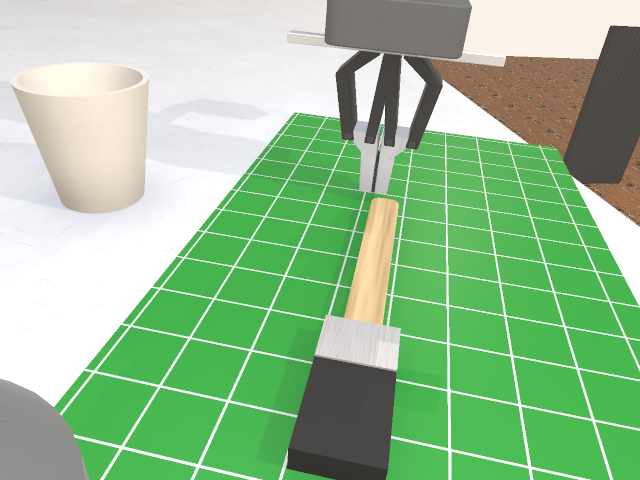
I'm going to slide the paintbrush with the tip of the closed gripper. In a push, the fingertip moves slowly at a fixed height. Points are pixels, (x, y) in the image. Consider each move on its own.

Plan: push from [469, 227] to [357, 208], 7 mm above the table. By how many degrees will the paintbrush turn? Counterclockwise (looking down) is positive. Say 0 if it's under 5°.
15

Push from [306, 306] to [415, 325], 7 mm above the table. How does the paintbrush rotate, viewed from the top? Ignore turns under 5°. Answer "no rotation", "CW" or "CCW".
CCW

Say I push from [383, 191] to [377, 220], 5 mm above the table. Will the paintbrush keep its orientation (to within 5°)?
Yes
